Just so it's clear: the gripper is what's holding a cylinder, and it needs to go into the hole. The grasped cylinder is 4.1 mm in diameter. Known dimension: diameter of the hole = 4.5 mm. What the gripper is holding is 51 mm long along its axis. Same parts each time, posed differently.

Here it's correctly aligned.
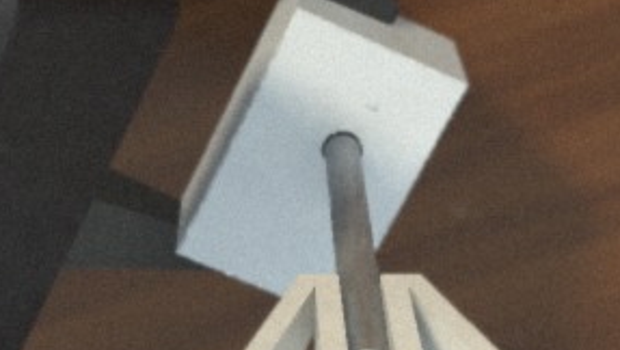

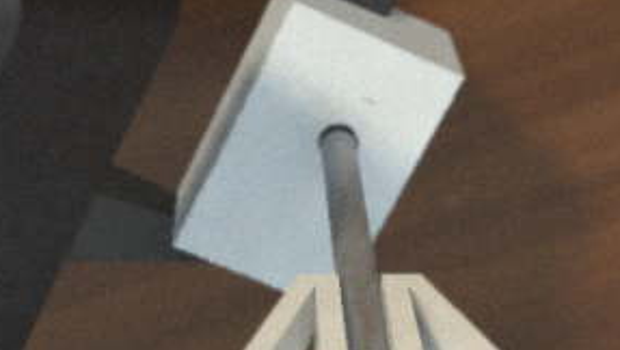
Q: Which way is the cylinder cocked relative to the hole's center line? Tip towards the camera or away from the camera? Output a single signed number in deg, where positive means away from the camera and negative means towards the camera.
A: 0
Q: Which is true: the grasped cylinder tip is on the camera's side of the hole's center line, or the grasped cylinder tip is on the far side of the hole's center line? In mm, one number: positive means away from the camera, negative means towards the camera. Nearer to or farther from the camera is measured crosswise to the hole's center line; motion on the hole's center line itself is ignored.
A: 0.1
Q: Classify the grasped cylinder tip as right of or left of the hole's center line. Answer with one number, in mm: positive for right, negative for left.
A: -0.1
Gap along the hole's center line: 0.8 mm

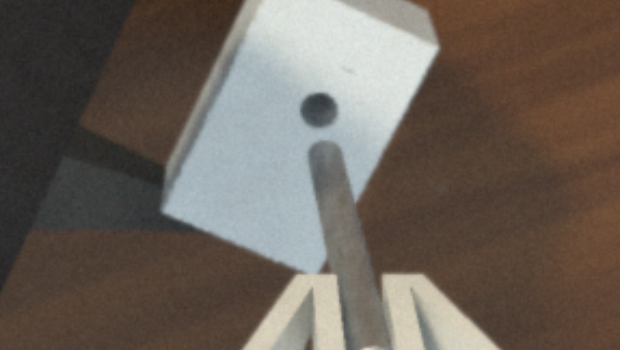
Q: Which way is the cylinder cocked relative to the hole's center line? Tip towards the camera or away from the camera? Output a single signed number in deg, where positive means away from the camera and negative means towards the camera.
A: 0
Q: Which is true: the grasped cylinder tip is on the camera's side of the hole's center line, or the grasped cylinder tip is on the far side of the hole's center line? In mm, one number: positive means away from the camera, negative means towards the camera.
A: 2.0
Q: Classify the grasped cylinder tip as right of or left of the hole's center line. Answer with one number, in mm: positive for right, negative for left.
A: 0.2
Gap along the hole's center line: 9.7 mm

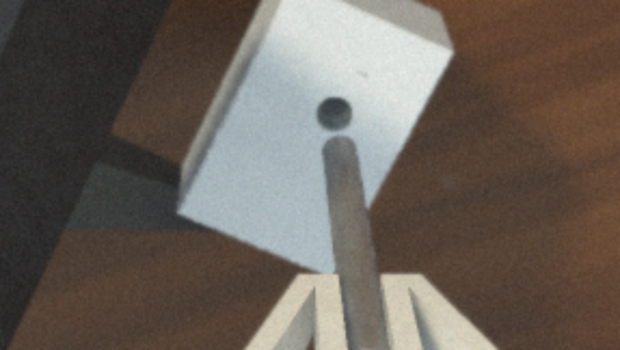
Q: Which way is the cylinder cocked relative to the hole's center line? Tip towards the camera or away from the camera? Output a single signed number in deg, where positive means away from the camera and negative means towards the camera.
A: 0
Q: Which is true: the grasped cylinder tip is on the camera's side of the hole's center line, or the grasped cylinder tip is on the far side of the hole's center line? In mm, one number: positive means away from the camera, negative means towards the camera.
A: 0.0
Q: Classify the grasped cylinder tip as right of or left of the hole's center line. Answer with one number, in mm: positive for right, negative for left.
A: 0.1
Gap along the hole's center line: 11.6 mm

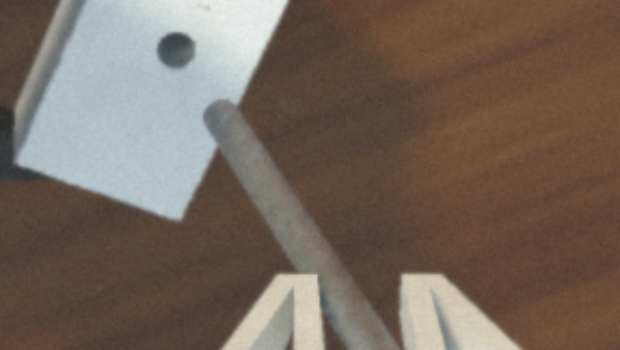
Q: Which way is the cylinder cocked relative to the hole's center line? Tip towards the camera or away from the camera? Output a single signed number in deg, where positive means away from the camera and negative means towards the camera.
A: -8
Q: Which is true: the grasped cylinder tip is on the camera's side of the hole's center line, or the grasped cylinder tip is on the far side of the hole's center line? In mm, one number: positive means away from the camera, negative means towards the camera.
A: 5.2
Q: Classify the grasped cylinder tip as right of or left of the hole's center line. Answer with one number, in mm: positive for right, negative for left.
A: 3.2
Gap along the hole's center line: 8.2 mm

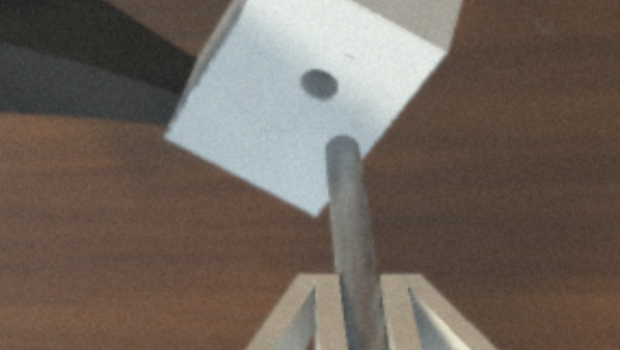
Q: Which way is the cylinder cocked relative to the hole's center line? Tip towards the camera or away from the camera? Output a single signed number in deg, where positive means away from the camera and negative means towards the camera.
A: 26
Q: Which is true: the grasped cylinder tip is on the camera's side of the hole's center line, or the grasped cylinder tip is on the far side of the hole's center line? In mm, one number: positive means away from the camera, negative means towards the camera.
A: 5.4
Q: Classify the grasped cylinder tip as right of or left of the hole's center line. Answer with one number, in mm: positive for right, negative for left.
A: 5.0
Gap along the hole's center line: 3.6 mm

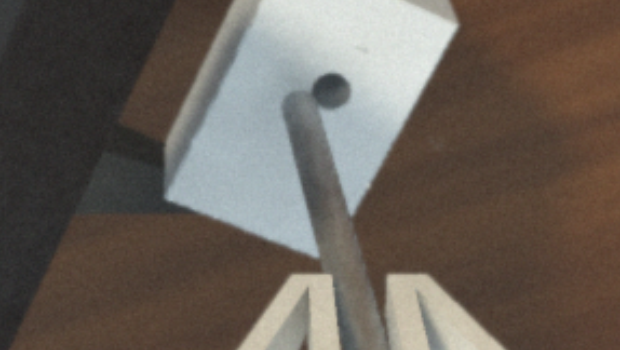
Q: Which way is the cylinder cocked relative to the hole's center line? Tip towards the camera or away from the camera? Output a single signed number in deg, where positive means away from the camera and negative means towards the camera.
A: -8
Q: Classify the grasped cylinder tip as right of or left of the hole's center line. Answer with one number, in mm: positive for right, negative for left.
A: -4.0
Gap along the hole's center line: 2.0 mm
